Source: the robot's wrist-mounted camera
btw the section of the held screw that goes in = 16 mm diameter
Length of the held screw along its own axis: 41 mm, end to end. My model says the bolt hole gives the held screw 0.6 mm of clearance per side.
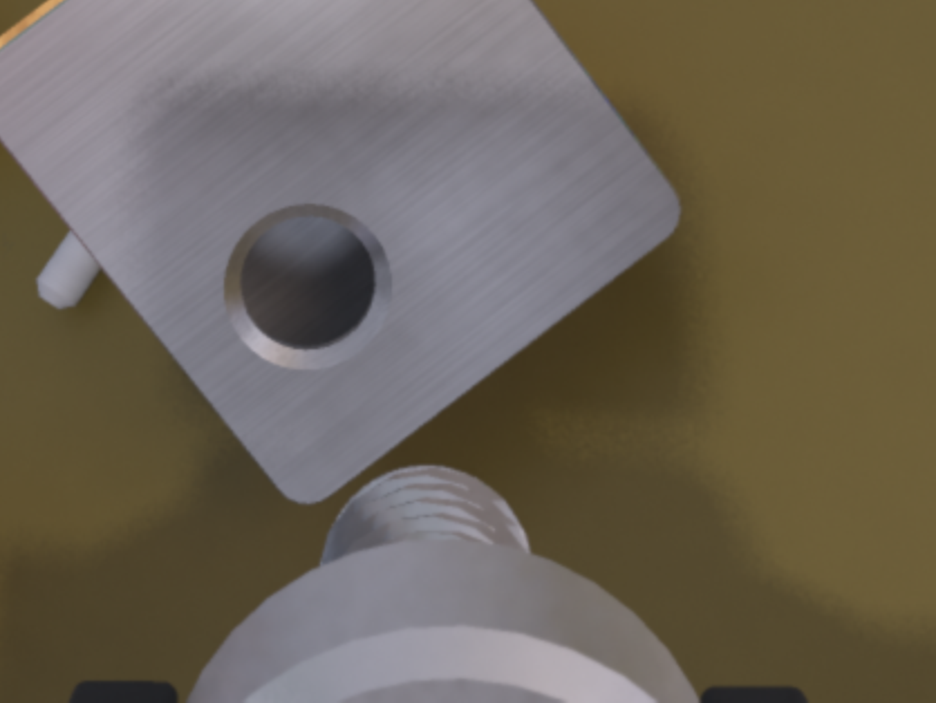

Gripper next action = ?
Swing the held screw's rear end 3.2° right and 3.8° to the far side, pivoting on its leading end. Move the held screw 8.4 mm left and 2.2 mm to the far side. Then push it straight in.
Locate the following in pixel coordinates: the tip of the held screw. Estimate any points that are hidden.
(426, 567)
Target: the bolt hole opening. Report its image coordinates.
(308, 287)
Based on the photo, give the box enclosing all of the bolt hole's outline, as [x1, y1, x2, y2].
[239, 219, 376, 354]
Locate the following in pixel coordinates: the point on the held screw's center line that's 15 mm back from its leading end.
(433, 674)
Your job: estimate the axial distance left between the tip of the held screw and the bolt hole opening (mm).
74.3 mm
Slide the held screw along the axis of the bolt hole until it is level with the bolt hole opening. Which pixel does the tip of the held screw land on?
(372, 262)
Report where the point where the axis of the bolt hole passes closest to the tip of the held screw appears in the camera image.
(317, 609)
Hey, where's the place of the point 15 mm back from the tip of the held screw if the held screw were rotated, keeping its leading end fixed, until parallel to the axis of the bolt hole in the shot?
(448, 688)
